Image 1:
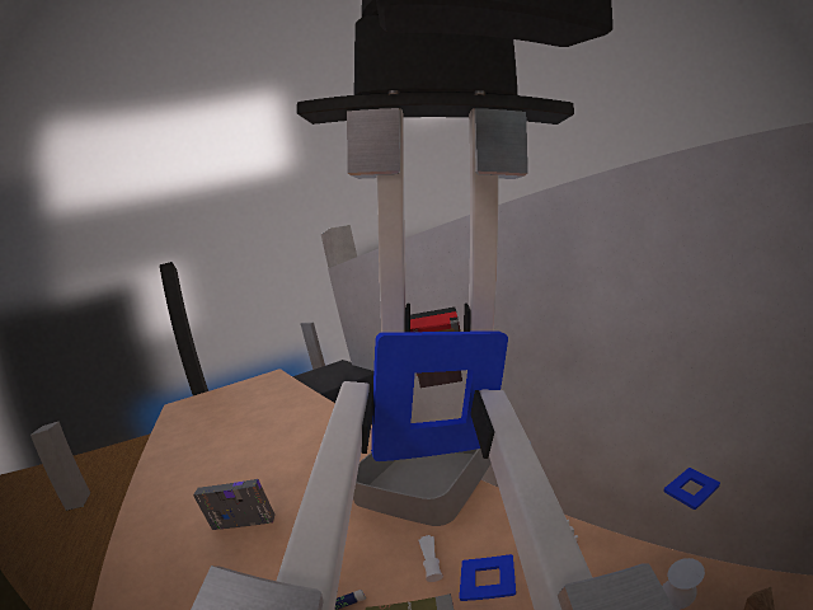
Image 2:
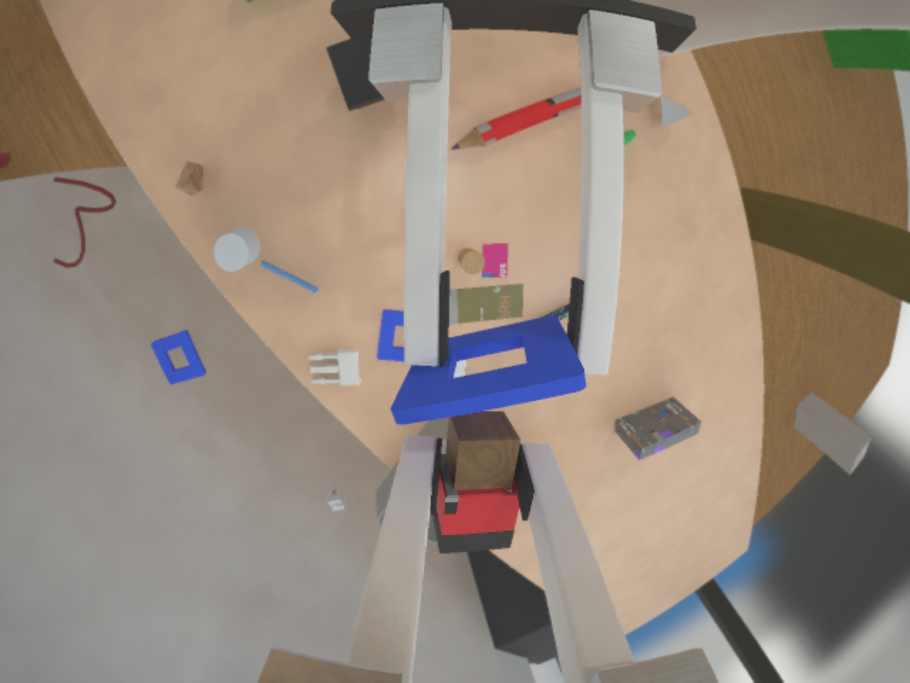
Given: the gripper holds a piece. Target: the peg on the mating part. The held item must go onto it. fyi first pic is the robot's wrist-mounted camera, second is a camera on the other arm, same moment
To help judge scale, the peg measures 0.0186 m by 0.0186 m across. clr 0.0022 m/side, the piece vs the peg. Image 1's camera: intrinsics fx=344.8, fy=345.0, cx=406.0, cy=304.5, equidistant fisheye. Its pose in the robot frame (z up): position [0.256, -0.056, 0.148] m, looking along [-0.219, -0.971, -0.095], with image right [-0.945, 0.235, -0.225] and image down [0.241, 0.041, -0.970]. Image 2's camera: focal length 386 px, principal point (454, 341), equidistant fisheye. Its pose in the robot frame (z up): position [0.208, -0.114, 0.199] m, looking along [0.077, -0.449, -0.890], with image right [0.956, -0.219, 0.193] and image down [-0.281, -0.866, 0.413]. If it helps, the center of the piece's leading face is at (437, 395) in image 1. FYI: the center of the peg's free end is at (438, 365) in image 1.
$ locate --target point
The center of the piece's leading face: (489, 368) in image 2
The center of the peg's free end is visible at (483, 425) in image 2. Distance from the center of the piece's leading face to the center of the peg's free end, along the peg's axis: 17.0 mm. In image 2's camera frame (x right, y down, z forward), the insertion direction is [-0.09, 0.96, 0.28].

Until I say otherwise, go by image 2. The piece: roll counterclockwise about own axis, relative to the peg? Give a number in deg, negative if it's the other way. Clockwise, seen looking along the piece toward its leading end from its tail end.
-15
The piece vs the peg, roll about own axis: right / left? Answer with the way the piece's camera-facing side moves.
left
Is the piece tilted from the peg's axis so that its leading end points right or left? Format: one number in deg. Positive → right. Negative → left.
19
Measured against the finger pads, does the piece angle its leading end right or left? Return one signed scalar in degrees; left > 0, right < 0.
-16
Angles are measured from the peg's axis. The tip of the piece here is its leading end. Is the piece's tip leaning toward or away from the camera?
It's leaning away from the camera.
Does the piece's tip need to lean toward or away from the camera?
It needs to lean toward the camera.
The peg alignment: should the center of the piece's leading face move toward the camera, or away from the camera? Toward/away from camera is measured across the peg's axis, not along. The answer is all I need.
toward
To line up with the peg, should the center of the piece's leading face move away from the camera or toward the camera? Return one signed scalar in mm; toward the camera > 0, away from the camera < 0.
4.9
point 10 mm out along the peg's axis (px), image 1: (438, 375)
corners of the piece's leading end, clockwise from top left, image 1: (375, 332), (502, 330), (485, 441), (370, 455)
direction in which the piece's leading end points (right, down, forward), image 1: [-0.28, -0.18, 0.94]
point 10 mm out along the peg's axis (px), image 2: (487, 395)
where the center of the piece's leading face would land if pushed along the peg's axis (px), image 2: (483, 417)
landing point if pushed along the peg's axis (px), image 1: (436, 375)
